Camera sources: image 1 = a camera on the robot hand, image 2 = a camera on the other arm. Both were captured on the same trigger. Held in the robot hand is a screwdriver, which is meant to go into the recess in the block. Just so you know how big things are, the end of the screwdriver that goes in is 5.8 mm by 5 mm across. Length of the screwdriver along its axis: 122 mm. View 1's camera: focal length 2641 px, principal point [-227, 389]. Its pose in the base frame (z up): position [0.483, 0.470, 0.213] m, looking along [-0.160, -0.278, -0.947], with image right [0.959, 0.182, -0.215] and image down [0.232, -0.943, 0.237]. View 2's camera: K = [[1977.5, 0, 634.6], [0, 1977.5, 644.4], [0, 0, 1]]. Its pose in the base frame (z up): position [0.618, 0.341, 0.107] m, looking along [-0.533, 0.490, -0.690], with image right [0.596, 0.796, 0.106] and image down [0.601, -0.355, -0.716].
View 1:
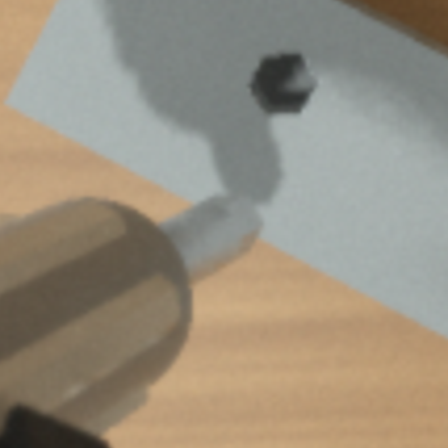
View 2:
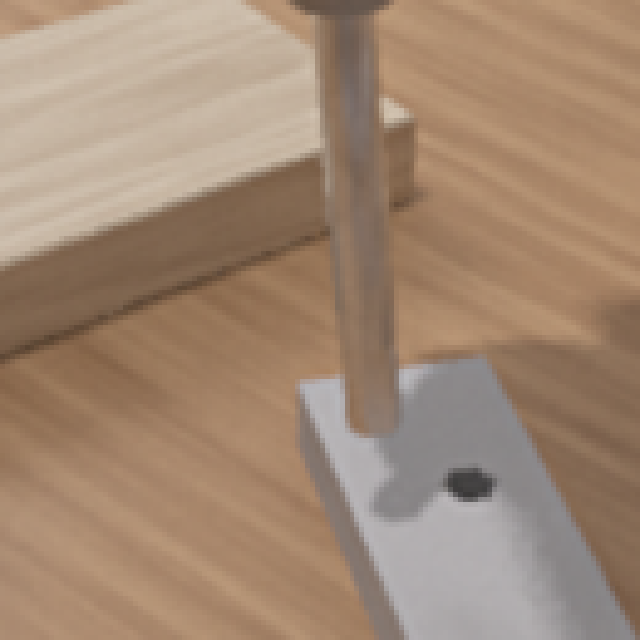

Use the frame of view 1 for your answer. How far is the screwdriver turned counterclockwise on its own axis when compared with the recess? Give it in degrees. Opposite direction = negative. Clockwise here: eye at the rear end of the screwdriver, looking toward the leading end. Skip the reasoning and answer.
0
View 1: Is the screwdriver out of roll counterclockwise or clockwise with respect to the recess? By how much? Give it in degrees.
0°
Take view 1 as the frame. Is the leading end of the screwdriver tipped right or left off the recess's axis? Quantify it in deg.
10° right
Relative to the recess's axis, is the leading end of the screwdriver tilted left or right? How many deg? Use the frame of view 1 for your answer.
10° right
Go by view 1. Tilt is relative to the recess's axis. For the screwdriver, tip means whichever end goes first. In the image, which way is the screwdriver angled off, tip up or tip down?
Tip down
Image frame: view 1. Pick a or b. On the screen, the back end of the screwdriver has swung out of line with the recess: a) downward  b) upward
b
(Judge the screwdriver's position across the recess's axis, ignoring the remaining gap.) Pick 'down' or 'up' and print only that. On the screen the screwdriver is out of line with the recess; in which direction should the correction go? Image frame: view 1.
up
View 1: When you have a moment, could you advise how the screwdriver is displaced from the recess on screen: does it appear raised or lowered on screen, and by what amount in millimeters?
Lowered, 10.9 mm
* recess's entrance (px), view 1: [283, 84]
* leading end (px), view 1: [233, 223]
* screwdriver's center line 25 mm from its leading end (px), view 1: [163, 261]
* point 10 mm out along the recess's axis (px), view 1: [279, 99]
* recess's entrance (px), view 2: [470, 483]
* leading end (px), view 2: [374, 427]
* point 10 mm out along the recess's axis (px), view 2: [474, 410]
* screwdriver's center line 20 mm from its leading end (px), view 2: [360, 244]
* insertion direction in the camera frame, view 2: [-0.11, 0.72, 0.69]
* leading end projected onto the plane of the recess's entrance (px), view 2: [373, 510]
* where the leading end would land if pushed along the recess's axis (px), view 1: [239, 201]
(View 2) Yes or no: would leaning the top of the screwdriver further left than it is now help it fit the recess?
no
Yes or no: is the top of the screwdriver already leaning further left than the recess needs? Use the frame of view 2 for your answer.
yes
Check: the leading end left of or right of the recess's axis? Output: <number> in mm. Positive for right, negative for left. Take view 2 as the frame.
-10.2
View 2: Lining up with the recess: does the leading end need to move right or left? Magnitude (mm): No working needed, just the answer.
10.2 mm right
